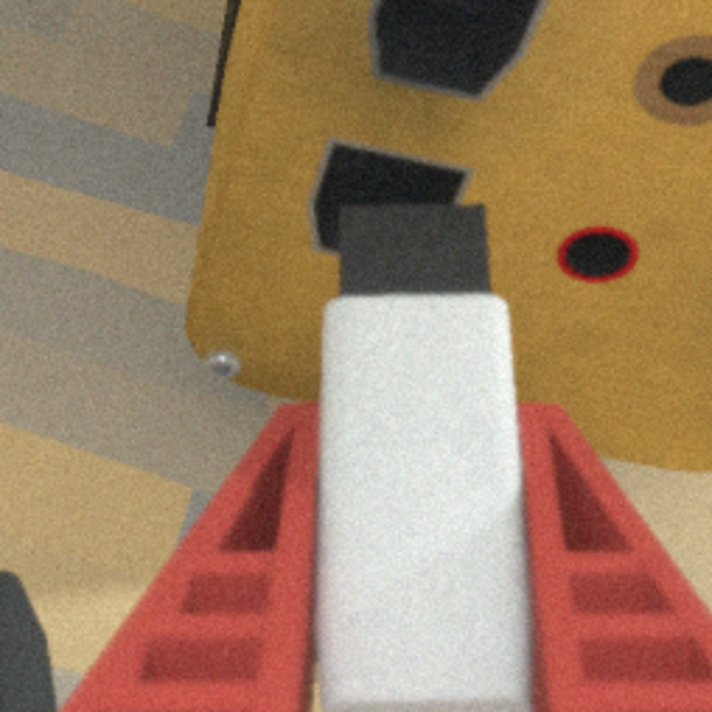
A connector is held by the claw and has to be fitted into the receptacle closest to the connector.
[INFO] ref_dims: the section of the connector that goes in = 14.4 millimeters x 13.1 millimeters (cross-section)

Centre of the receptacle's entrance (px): (381, 208)
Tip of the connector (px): (412, 256)
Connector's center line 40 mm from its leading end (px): (422, 644)
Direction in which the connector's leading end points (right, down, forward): [-0.02, -0.75, 0.66]
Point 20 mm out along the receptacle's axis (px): (373, 360)

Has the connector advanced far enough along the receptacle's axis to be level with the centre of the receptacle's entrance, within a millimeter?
No
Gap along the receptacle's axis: 12.6 mm
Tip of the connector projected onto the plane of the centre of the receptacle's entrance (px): (415, 163)

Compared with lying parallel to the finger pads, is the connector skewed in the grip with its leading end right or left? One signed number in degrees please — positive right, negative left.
-1

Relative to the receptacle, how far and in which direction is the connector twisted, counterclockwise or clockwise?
It's twisted 16° counterclockwise.

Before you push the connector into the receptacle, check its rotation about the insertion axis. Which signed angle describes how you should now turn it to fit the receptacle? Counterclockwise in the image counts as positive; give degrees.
-16°

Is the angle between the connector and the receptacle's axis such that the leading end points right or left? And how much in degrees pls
Left, 2°

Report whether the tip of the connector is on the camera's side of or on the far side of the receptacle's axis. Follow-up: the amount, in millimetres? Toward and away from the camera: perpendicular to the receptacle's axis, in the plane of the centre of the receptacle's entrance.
Camera's side, 6.6 mm

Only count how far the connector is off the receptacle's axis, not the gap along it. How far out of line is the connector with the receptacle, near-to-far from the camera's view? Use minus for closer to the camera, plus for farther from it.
-6.6 mm
